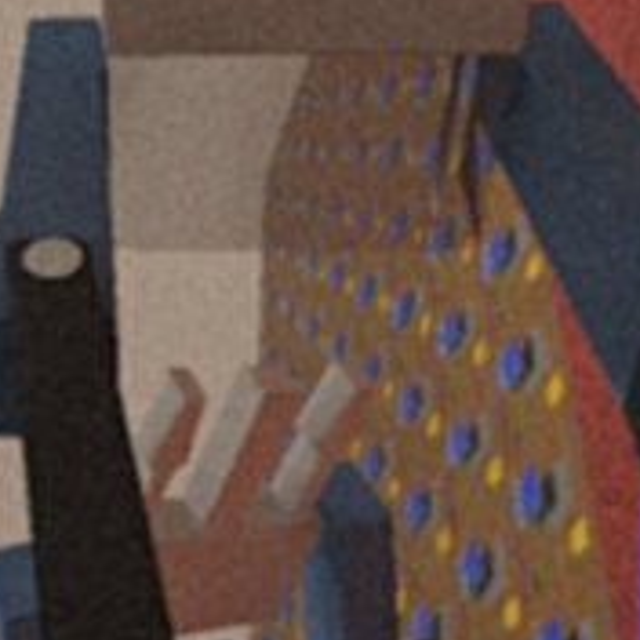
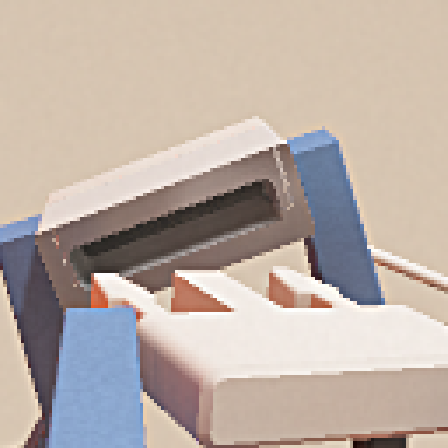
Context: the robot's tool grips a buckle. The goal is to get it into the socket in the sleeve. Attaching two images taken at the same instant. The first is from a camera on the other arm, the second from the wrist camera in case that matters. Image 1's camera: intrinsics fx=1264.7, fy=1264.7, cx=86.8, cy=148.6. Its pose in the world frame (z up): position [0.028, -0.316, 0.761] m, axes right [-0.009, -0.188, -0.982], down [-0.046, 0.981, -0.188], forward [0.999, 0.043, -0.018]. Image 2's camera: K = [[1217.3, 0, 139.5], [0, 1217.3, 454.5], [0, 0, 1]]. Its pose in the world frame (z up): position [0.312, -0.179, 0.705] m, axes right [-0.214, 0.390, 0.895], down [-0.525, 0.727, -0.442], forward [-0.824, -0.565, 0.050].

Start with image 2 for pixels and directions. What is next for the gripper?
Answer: Swing the buckle's tail end 19° left, pivoting on its leading end. Twist it 23° counterclockwise, as seen from its tail end. Shift the buckle 1.2 mm left and 2.8 mm up in the image. Then slide it straight in.
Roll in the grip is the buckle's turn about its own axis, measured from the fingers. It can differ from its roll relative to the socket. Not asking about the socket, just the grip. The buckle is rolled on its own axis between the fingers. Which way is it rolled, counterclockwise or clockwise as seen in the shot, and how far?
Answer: Clockwise, 5°
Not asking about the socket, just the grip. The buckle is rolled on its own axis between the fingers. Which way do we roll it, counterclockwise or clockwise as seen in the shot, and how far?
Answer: Counterclockwise, 5°
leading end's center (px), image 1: [273, 378]
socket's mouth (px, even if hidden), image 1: [287, 206]
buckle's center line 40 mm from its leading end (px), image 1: [175, 588]
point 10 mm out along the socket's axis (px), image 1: [281, 269]
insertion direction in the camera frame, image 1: [-0.03, -0.79, -0.61]
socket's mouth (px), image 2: [175, 234]
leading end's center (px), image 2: [193, 291]
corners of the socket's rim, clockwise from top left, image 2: [66, 250], [271, 175], [284, 218], [82, 291]
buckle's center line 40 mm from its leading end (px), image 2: [337, 384]
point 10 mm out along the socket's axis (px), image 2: [178, 247]
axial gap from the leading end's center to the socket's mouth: 25.8 mm
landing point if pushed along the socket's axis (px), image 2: [183, 252]
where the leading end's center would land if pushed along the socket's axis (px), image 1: [287, 224]
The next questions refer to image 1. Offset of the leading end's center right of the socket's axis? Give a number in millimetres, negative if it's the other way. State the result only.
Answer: 0.2
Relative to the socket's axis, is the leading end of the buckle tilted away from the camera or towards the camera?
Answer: away
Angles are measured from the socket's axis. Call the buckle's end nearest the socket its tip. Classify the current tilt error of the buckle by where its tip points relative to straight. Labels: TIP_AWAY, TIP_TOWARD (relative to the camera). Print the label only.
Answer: TIP_AWAY
